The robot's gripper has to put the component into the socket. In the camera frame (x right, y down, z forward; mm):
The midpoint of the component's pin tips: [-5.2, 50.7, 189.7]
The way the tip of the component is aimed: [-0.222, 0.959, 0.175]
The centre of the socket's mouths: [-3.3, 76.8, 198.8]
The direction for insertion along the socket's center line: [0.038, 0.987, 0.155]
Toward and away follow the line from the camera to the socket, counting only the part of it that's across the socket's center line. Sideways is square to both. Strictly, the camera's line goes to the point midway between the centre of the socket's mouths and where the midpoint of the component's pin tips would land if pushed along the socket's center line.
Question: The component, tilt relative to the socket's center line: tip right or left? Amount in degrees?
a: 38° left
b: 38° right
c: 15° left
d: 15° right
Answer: c
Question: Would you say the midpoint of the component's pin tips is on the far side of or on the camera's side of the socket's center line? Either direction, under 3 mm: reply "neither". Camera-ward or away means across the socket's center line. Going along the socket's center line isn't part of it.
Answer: camera's side
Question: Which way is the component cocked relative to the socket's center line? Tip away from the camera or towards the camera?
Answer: away
